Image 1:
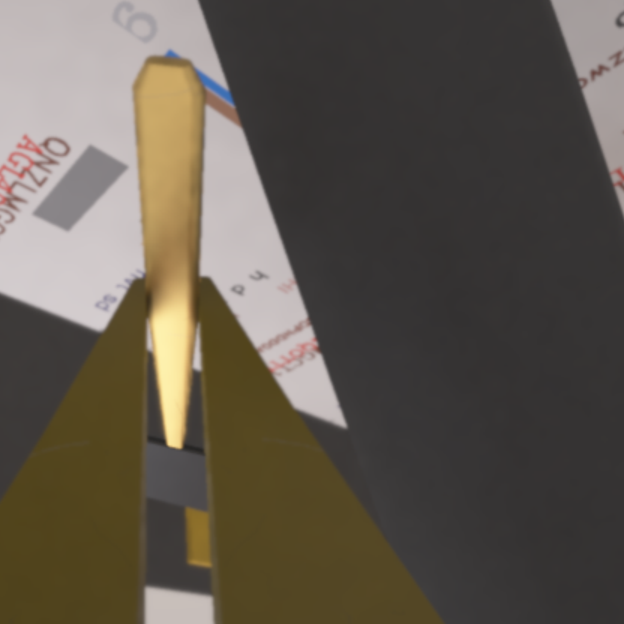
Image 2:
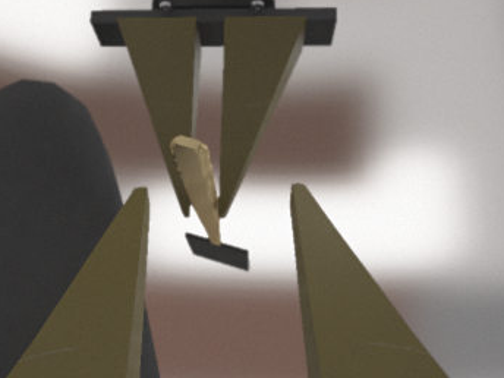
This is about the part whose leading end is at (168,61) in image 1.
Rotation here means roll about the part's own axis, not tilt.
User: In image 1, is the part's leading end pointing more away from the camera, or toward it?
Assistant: Toward
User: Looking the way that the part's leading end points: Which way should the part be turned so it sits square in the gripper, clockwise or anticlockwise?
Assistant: Clockwise
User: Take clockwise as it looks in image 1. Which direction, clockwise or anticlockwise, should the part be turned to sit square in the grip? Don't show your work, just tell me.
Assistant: Anticlockwise
